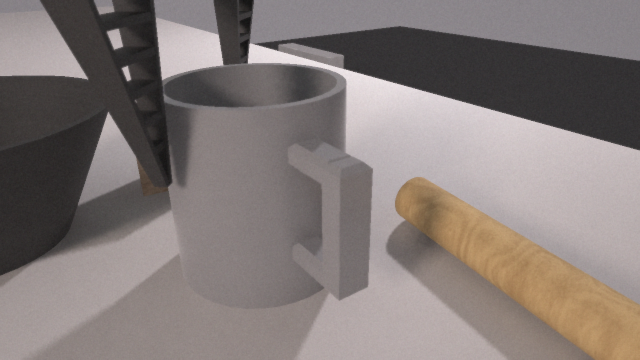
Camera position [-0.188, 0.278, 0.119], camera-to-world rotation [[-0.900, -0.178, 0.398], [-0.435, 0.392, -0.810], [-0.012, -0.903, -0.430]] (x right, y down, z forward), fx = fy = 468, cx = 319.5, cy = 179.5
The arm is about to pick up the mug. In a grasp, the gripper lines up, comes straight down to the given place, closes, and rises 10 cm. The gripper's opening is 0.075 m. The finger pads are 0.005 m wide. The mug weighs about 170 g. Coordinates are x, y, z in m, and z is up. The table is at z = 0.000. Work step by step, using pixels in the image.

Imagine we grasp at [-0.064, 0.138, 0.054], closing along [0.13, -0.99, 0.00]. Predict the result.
Open fingertips: [139, 171] and [241, 108]
Their height above the table: 0.054 m
Way in: clear.
The fingers overlap it by 0.023 m from their tips.
They meet a corner or a slope.
That's too steep for friction to hold.
Answer: It slips out of the fingers as they lift.
